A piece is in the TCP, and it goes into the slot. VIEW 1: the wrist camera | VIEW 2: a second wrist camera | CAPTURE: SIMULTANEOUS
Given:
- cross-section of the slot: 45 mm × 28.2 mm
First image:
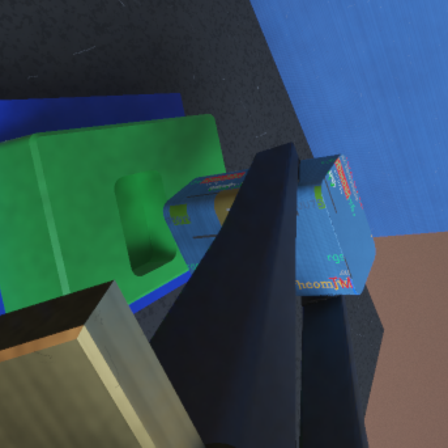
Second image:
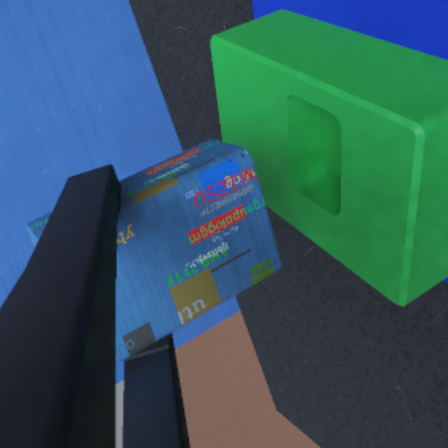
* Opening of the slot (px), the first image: [147, 220]
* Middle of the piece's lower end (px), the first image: [202, 236]
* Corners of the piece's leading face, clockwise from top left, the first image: [158, 207], [200, 173], [238, 260], [204, 303]
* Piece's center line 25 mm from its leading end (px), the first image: [254, 231]
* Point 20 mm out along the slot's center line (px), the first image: [180, 216]
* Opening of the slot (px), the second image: [313, 155]
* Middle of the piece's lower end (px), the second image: [243, 203]
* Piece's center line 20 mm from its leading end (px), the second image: [192, 230]
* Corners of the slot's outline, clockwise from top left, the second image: [286, 90], [341, 117], [340, 220], [290, 186]
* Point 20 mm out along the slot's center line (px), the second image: [271, 177]
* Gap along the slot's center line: 40.8 mm
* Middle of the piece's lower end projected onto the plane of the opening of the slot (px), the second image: [337, 154]
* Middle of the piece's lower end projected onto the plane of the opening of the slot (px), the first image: [129, 243]

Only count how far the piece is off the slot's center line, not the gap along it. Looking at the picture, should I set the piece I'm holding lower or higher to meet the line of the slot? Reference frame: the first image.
higher

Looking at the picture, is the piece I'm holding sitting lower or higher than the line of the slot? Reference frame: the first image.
lower

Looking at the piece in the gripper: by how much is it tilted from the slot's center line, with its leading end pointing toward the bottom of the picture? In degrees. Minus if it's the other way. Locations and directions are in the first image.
0

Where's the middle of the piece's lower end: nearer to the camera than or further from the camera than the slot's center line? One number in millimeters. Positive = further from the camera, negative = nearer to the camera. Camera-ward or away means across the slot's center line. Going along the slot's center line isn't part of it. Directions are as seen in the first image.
-10.5

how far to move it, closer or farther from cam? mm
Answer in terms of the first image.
farther, 10.5 mm

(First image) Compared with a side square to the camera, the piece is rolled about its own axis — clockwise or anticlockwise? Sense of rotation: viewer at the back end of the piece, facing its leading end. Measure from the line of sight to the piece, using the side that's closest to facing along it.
Anticlockwise

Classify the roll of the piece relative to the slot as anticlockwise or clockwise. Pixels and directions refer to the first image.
Anticlockwise
